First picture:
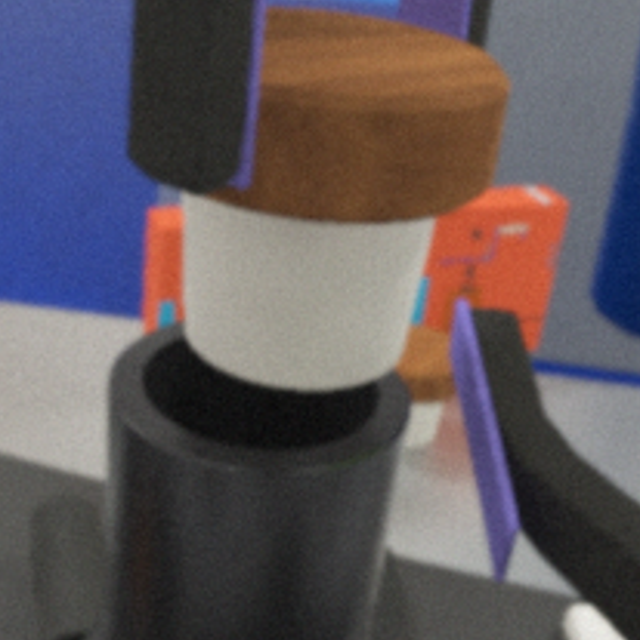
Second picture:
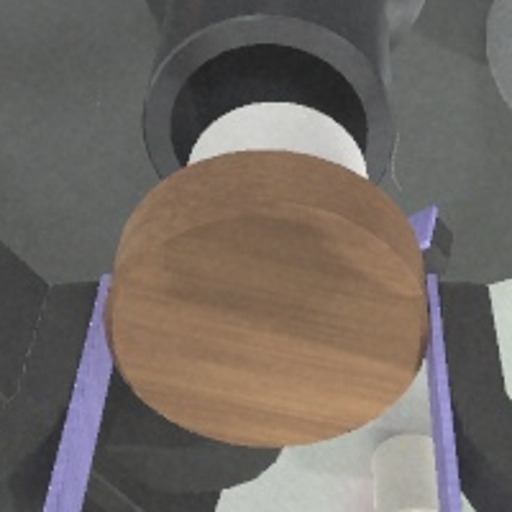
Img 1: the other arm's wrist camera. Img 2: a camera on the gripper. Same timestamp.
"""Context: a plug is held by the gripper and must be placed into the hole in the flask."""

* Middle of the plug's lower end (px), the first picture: [294, 332]
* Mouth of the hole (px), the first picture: [261, 382]
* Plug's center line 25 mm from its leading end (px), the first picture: [321, 93]
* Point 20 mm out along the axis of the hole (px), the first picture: [278, 204]
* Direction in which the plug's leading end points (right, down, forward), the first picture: [-0.08, 0.87, 0.49]
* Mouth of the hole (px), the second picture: [269, 134]
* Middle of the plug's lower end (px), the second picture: [277, 181]
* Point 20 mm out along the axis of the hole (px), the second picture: [261, 228]
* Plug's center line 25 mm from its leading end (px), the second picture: [268, 312]
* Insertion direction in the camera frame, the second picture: [0.00, -0.65, 0.76]
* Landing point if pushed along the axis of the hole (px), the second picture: [279, 152]
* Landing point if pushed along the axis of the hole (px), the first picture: [287, 387]
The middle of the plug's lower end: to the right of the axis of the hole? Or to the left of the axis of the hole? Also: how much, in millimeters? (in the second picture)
Right, 1.4 mm
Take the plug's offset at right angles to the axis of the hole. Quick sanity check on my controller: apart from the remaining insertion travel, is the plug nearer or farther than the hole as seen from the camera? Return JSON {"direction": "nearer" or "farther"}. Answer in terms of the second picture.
{"direction": "farther"}
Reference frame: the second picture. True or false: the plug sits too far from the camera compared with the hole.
True
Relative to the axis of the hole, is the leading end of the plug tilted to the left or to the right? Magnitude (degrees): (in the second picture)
0°
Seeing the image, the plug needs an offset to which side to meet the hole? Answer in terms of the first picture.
The left
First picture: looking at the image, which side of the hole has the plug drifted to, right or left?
right
